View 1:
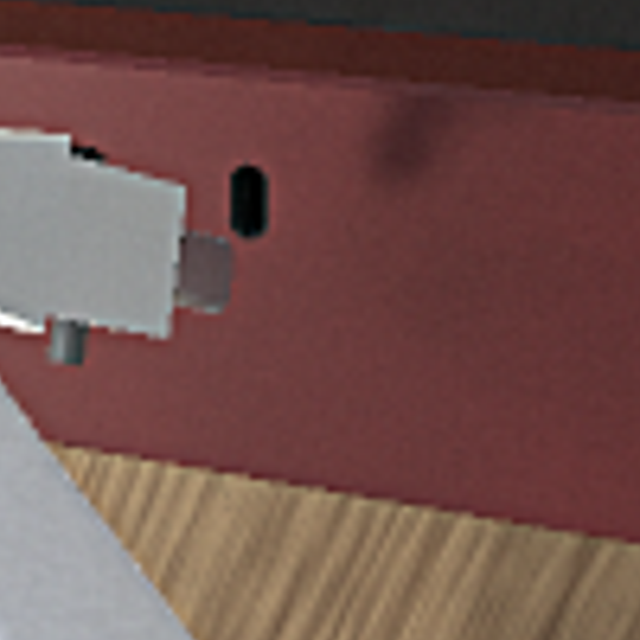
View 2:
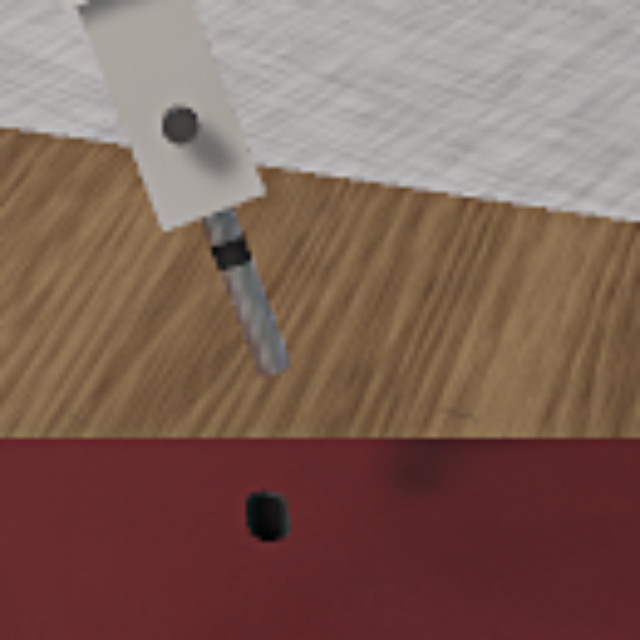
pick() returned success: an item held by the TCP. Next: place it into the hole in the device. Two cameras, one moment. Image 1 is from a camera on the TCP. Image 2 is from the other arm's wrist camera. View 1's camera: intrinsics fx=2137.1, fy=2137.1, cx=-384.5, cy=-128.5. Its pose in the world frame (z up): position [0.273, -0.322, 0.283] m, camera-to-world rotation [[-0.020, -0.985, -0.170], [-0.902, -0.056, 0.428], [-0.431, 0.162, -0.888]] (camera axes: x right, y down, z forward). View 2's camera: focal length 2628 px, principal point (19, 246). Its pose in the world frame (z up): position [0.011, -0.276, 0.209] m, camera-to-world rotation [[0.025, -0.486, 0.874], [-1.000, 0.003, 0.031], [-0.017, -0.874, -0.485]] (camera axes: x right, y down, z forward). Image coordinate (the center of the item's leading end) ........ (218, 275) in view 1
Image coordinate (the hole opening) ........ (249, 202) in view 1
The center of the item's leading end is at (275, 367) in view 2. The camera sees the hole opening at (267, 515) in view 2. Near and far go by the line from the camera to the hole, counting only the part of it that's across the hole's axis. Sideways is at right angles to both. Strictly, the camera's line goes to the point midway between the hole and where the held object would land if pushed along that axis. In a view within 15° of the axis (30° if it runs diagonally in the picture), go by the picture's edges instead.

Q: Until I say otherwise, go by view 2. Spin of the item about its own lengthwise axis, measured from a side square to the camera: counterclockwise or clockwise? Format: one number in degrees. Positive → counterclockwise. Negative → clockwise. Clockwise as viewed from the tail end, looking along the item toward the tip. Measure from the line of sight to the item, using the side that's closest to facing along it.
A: -1.3

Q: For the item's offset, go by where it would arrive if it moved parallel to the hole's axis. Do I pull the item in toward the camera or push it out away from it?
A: Push it out away from the camera, 1.8 mm.

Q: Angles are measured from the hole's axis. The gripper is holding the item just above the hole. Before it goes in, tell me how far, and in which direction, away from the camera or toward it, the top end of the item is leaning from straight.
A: 21.6 degrees, away from the camera

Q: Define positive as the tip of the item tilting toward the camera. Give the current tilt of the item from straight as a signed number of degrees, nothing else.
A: 21.6

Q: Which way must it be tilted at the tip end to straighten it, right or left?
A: left

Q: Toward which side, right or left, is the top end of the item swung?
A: left

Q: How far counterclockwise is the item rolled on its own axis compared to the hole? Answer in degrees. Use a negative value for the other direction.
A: 2.4

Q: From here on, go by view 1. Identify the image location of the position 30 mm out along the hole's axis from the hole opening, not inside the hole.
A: (190, 307)

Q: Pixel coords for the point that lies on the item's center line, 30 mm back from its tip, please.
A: (33, 233)

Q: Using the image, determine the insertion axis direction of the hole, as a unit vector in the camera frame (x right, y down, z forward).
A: [0.43, -0.16, 0.89]

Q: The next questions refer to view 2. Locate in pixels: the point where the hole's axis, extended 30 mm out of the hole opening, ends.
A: (278, 218)

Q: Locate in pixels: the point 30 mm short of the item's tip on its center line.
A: (149, 37)

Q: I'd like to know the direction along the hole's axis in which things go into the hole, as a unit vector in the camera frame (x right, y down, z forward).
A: [0.02, 0.87, 0.49]

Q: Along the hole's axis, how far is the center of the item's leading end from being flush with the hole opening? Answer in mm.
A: 16.5 mm

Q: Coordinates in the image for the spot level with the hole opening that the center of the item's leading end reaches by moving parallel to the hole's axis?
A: (269, 527)

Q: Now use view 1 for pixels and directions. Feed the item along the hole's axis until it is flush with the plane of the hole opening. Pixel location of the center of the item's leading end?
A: (248, 220)
